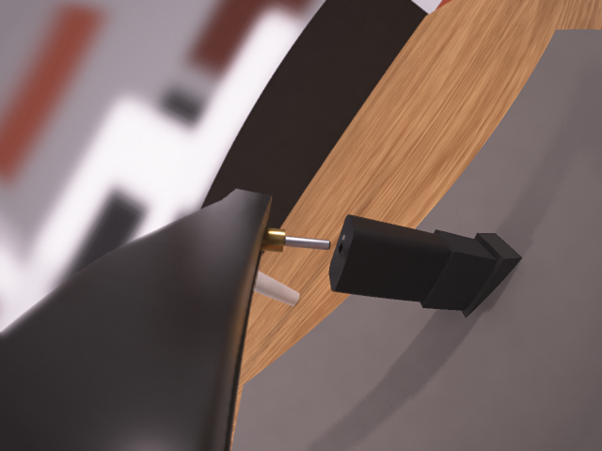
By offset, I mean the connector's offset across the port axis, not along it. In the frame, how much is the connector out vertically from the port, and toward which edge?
1 mm, toward the top edge

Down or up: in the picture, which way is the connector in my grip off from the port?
up

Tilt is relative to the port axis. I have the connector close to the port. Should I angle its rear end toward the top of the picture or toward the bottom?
Top

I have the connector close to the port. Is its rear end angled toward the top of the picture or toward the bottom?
Bottom
